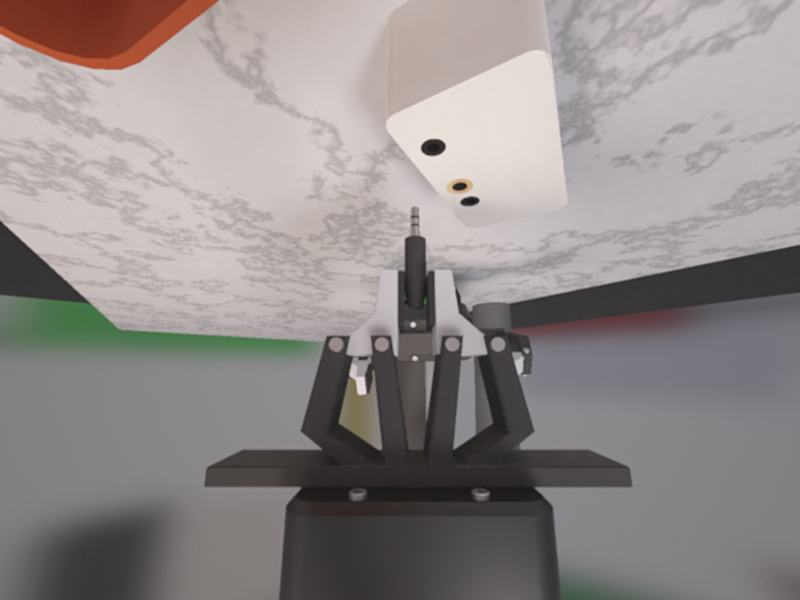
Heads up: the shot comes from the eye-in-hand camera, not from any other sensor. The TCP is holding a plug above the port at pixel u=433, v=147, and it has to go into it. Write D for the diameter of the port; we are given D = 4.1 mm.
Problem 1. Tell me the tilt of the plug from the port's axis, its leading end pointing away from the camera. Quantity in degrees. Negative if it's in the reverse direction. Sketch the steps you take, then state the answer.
If it were straight, the plug would be seen about 60° from end-on
It's seen about 60° from end-on
Its tail end leans 60 - 60 = 0°
Answer: 0
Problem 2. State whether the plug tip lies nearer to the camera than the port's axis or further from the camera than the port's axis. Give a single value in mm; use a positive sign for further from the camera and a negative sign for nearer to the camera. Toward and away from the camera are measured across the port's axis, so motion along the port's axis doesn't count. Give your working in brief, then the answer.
Leading end at [414, 208], port at [433, 147]
Gap along the axis ≈ 3.7 mm
Pushed straight in, it lands at [414, 199]
Its miss has a component of 50.5 px further from the camera
Scale that way ≈ 1.69 px/mm
Offset = 50.5 / 1.69 = 29.9 mm
Answer: 29.9
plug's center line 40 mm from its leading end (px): [415, 304]
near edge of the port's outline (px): [433, 143]
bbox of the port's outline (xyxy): [426, 143, 439, 152]
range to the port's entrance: 11.0 cm
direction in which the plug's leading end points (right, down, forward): [0.00, -0.97, 0.23]
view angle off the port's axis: 51 degrees
